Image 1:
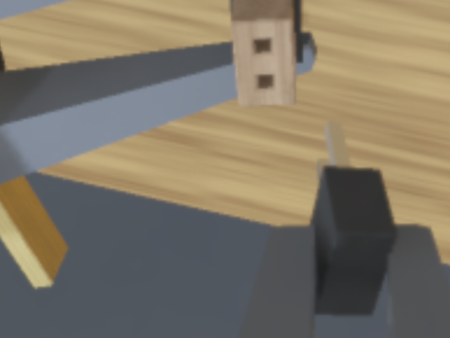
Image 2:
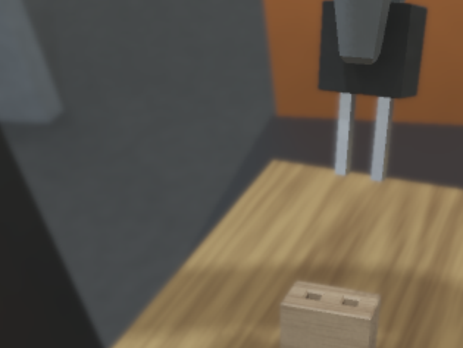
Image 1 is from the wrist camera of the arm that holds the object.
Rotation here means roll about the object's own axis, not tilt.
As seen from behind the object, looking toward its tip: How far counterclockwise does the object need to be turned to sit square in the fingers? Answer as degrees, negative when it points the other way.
+12
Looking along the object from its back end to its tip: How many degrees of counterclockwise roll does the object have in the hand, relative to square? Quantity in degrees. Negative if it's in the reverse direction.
-12
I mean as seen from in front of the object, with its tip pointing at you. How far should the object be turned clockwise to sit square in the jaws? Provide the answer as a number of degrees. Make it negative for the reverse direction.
+12
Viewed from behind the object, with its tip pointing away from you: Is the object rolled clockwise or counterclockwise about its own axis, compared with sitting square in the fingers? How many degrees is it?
Clockwise, 12°
